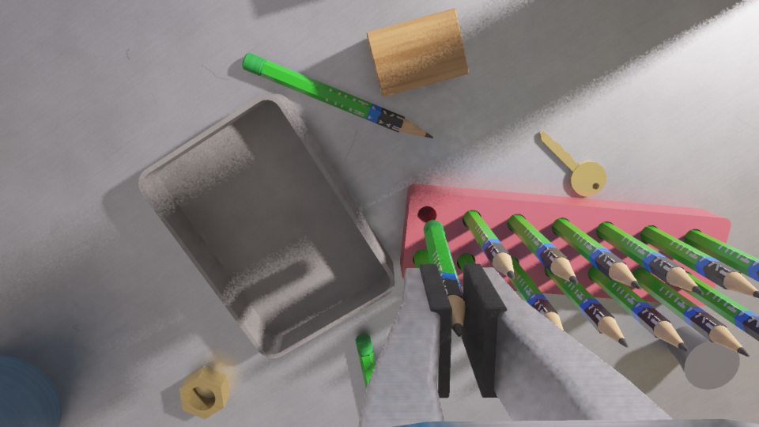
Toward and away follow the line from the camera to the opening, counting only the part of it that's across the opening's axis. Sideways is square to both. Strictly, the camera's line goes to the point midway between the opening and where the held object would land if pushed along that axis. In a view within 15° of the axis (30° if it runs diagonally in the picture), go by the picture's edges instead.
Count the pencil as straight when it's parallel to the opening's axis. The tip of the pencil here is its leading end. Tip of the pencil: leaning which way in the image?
Right
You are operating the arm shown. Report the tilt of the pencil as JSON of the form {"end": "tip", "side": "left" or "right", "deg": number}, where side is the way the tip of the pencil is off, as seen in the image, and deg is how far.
{"end": "tip", "side": "right", "deg": 2.1}
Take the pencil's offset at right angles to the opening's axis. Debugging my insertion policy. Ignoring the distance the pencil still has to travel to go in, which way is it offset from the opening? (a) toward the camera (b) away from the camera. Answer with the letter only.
a
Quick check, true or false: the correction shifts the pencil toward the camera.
False
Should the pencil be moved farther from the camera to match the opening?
Yes
